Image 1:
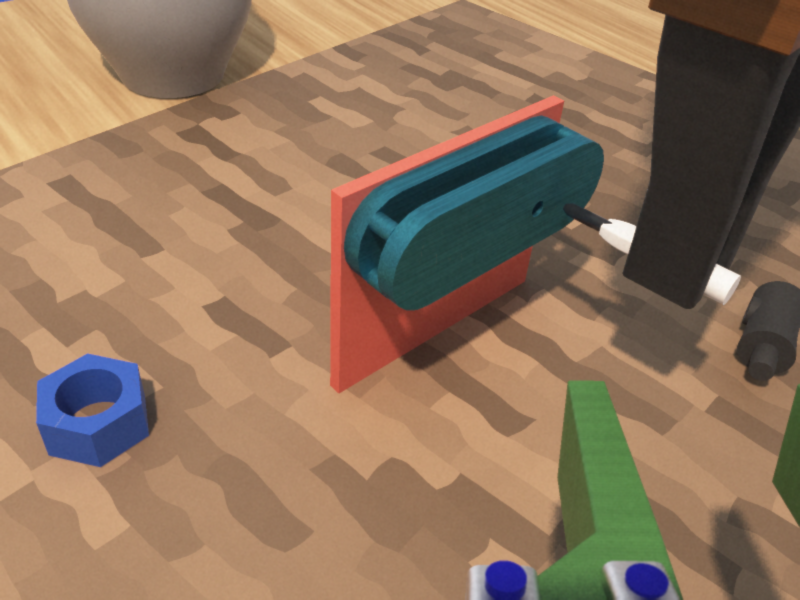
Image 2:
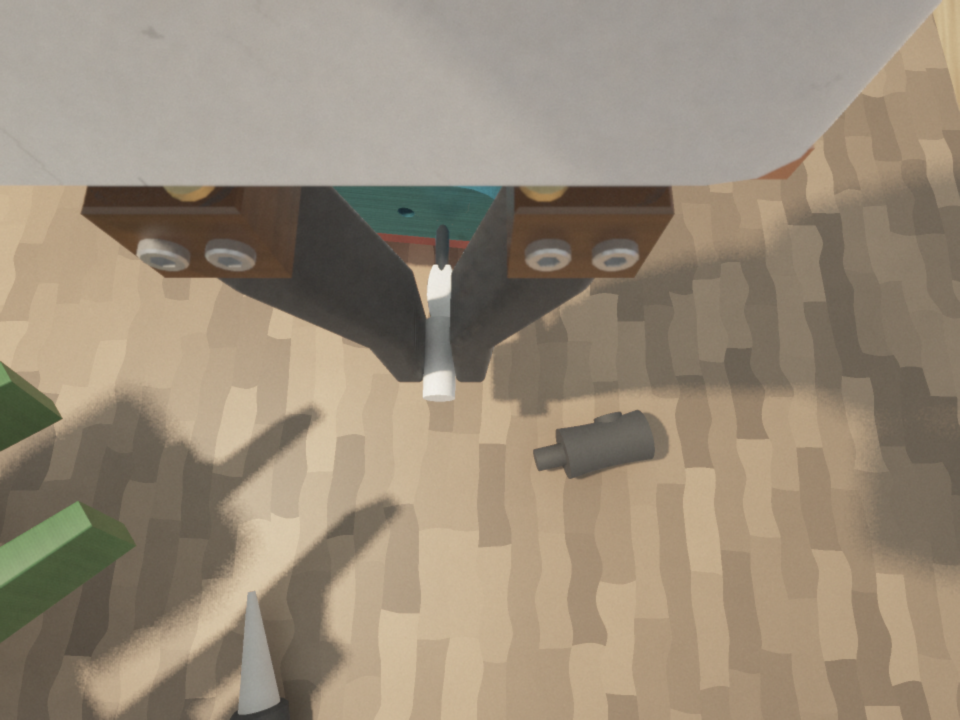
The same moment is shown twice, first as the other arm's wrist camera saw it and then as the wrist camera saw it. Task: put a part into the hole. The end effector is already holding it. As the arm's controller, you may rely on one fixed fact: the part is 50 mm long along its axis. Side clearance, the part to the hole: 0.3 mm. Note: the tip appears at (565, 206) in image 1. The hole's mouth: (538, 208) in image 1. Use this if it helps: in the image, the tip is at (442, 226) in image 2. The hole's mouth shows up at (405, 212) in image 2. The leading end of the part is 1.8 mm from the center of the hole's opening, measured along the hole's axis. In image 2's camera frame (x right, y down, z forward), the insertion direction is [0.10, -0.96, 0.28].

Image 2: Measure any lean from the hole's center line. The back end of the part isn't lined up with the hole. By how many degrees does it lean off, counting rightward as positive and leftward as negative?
+6°

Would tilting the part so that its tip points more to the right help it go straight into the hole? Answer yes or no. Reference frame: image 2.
yes

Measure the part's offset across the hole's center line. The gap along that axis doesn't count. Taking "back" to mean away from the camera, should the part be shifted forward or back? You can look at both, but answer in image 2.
forward

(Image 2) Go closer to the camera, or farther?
Closer.

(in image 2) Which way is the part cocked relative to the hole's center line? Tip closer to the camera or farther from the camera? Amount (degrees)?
1 degree farther

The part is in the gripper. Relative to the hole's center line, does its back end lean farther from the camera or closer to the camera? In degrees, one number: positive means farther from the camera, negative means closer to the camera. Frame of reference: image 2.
-1
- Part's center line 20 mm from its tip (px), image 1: (627, 238)
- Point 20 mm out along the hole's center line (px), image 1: (596, 244)
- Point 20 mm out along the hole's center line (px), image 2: (395, 277)
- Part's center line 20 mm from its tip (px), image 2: (441, 291)
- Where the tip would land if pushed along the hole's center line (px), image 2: (443, 221)
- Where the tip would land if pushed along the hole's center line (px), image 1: (560, 203)
